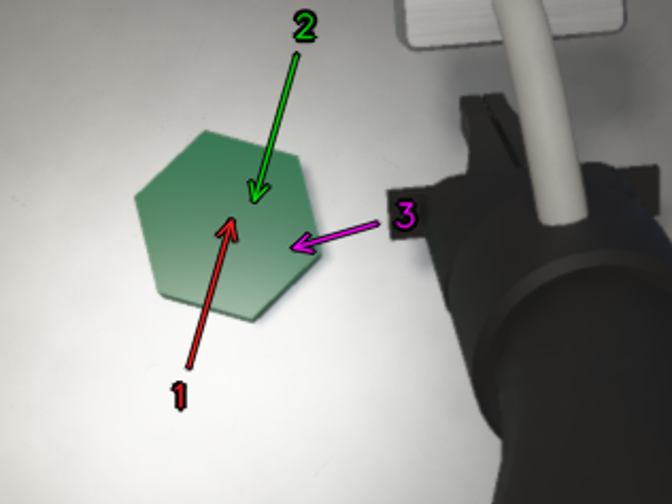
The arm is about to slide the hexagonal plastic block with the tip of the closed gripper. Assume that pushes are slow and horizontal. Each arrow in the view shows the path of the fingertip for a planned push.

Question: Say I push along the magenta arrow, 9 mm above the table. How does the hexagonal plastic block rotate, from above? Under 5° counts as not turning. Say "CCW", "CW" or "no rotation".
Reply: CW

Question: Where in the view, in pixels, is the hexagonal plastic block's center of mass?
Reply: [229, 228]

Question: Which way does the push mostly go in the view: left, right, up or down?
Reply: left

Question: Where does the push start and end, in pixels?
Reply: From [376, 223] to [294, 247]
